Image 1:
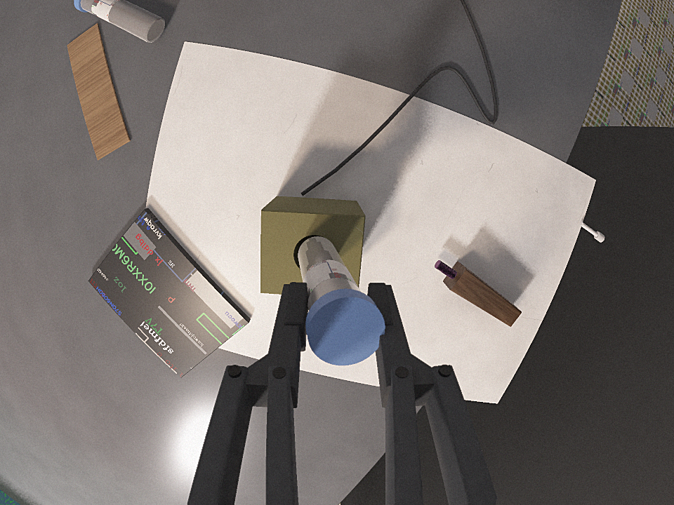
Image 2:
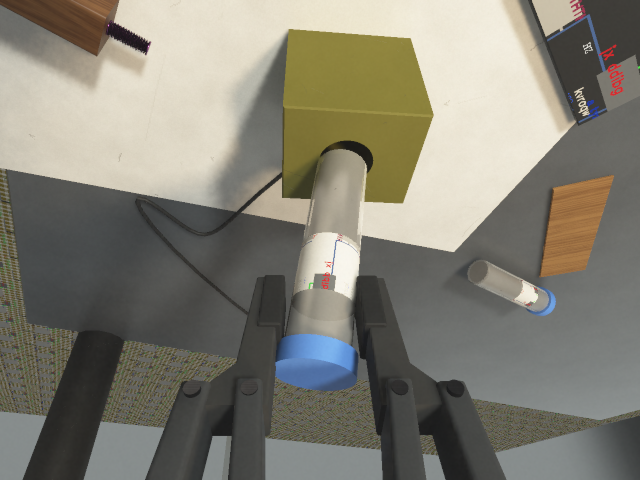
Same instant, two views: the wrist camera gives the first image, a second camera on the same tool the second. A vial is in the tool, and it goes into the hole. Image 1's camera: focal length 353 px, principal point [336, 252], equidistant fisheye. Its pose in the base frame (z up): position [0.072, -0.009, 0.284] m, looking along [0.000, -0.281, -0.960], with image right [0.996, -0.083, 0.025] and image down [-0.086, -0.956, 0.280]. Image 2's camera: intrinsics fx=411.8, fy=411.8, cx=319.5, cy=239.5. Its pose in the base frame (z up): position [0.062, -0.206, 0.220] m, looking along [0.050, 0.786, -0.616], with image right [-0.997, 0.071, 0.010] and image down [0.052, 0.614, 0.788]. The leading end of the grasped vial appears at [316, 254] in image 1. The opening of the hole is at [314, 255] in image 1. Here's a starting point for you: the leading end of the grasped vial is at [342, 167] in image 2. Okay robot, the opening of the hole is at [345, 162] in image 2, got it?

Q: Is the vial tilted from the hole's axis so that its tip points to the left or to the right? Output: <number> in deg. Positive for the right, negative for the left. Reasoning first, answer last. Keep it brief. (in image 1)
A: Tip at [316, 254]
50 mm back along its center line: [327, 282]
If it were straight, that would be at [313, 283]
The difference has a component of 13.5 px to the right
At about 2.02 px/mm, that's 13.5 / 2.02 = 6.7 mm
Its rear end leans asin(6.7 / 50) = 8° that way, so its tip points to the left
Answer: -8
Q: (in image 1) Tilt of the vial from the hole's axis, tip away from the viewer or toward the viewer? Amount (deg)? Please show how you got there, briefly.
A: Tip at [316, 254]
50 mm back along its center line: [327, 282]
If it were straight, that would be at [313, 283]
The difference has a component of 1.8 px toward the viewer
At about 1.88 px/mm, that's 1.8 / 1.88 = 1.0 mm
Its rear end leans asin(1.0 / 50) = 1° that way, so its tip points away from the viewer
Answer: away, 1 degree
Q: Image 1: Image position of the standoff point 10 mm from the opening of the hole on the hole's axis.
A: [313, 259]
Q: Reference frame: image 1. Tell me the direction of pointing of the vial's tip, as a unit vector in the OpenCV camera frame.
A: [-0.16, -0.27, 0.95]
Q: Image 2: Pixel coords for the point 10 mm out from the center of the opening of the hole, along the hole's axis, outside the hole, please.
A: [346, 177]
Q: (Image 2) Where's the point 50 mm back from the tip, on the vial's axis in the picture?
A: [330, 250]
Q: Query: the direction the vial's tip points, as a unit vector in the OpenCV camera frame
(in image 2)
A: [0.13, -0.78, 0.61]
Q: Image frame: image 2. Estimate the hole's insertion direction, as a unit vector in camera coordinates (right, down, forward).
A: [-0.01, -0.79, 0.62]
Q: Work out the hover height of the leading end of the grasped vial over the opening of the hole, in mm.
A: 2.2 mm
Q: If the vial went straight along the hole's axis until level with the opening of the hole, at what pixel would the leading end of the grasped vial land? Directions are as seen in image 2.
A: [341, 164]
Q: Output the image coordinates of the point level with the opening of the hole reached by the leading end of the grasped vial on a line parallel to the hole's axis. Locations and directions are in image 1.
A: [317, 253]
